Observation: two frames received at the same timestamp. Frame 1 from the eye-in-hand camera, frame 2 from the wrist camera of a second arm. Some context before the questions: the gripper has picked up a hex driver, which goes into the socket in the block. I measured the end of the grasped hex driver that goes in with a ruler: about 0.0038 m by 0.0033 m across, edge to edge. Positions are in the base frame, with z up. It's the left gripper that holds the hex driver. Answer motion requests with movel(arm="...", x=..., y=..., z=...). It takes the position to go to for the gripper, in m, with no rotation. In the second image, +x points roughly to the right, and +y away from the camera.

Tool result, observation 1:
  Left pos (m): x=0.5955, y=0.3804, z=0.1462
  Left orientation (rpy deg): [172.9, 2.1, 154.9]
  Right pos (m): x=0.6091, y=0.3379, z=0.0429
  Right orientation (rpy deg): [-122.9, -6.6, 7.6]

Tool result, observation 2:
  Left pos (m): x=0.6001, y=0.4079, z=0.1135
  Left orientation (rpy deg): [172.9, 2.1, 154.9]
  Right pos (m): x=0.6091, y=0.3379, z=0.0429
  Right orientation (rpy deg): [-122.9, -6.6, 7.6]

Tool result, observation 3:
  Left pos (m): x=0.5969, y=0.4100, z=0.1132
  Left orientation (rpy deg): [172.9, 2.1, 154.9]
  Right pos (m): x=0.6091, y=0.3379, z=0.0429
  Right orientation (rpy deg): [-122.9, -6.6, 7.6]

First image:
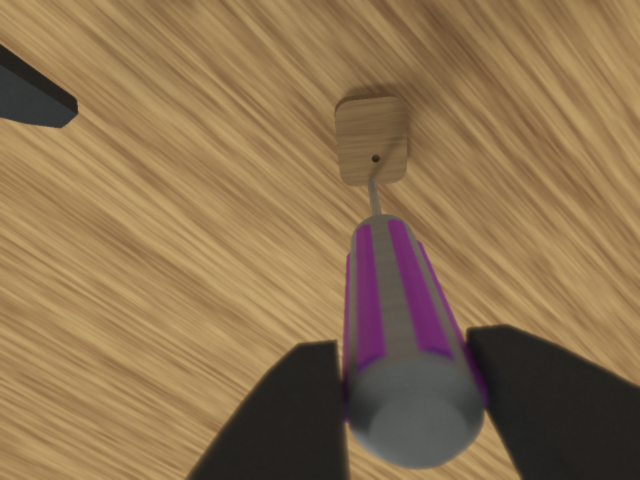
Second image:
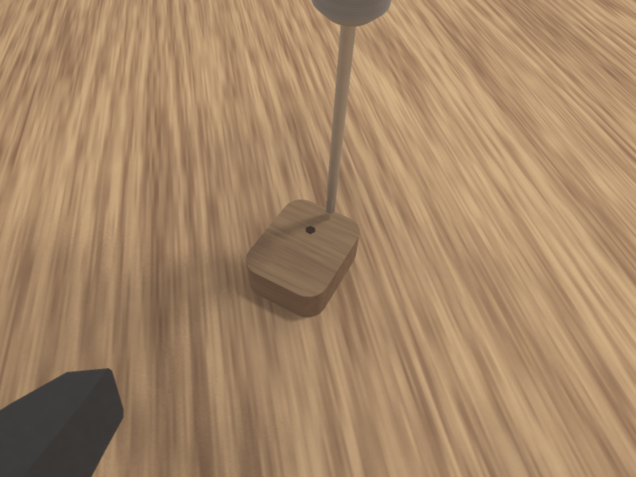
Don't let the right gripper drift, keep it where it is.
movel(arm="right", x=0.6091, y=0.3379, z=0.0429)
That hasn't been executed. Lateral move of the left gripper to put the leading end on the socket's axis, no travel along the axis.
movel(arm="left", x=0.5898, y=0.4024, z=0.1132)
